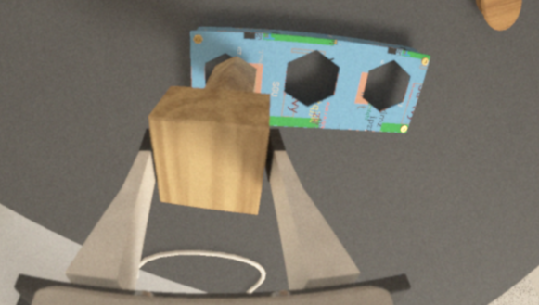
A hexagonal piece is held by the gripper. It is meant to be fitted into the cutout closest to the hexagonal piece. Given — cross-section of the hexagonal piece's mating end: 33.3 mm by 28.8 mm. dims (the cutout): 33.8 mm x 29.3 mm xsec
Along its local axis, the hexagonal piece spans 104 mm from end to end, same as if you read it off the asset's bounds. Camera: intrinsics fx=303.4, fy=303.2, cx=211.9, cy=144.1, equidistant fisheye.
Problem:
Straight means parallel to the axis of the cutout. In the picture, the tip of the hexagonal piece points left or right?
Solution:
right
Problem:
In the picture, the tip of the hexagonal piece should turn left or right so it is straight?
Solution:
left
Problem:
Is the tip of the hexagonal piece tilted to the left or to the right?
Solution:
The tip is tilted to the right.
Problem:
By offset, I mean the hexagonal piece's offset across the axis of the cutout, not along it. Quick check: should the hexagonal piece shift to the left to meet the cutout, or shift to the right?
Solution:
It should shift to the left.
